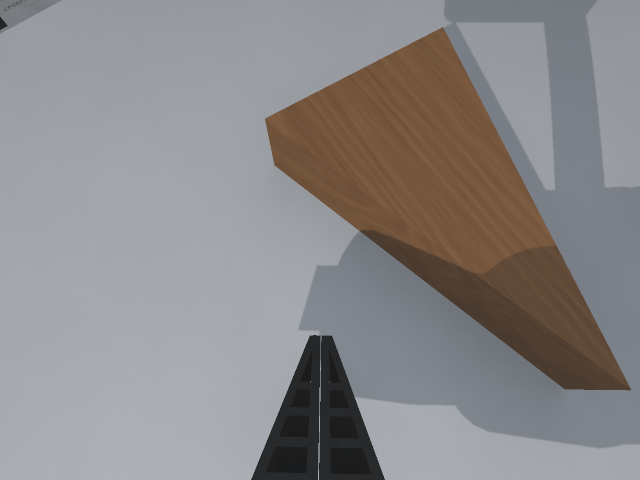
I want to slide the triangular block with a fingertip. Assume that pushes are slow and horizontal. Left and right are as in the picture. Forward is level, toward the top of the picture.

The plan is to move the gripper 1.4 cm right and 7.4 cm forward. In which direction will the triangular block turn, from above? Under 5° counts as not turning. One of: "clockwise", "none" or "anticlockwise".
clockwise
